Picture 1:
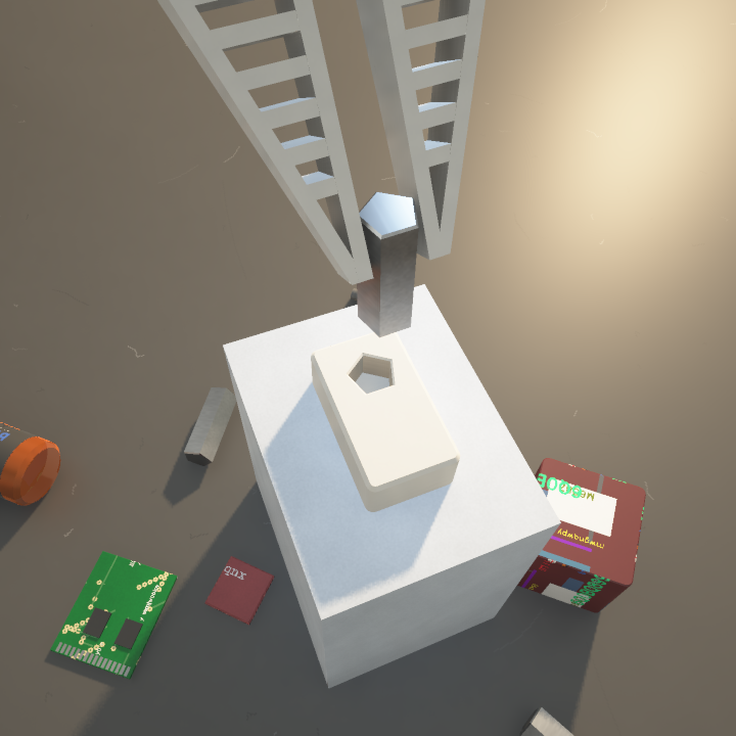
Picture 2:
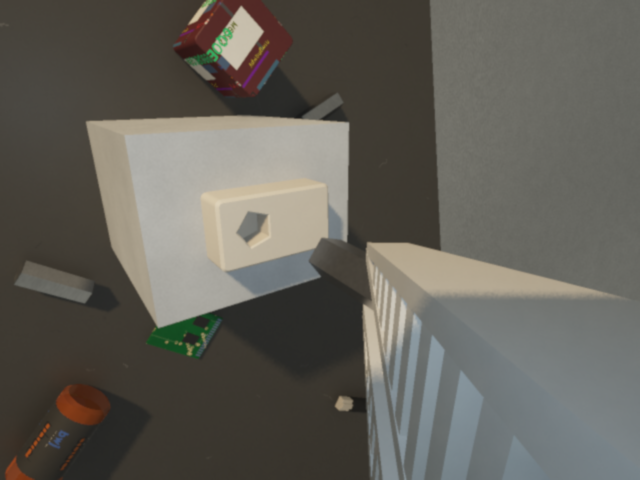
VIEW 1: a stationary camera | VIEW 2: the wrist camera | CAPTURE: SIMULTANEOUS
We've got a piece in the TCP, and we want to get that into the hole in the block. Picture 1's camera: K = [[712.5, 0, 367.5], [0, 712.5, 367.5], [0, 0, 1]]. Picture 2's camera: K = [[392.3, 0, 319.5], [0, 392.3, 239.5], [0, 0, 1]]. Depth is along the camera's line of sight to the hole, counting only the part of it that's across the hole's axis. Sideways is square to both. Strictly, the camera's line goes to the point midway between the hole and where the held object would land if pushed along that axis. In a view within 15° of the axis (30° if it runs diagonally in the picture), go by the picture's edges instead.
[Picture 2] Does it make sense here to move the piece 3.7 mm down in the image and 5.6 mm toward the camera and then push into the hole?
Yes. It's already straight, so go ahead.
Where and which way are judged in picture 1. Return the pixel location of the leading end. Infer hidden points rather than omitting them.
(386, 316)
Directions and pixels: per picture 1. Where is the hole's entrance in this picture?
(372, 373)
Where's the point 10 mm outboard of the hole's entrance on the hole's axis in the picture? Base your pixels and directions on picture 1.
(373, 354)
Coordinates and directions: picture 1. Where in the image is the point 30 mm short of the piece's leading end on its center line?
(388, 234)
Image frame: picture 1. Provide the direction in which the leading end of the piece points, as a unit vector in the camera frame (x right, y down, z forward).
[0.01, 0.53, 0.85]
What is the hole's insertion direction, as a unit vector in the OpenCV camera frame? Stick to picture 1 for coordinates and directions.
[-0.03, 0.54, 0.84]
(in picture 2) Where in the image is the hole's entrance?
(255, 229)
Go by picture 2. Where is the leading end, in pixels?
(325, 255)
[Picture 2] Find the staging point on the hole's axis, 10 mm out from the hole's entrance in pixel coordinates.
(267, 236)
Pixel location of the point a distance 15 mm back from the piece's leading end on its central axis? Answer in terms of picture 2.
(356, 272)
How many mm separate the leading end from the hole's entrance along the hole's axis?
36.6 mm
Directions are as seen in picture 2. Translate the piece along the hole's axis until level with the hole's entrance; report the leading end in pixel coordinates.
(270, 226)
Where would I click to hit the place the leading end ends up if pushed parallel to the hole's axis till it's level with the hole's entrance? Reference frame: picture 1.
(379, 391)
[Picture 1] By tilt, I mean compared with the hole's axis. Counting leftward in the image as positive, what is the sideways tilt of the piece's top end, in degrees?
2°
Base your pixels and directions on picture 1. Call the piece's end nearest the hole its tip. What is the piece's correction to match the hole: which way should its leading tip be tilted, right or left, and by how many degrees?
Left, 2 degrees
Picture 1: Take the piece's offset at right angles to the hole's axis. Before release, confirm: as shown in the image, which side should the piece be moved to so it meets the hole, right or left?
Left
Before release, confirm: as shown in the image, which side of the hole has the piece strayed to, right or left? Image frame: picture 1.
Right
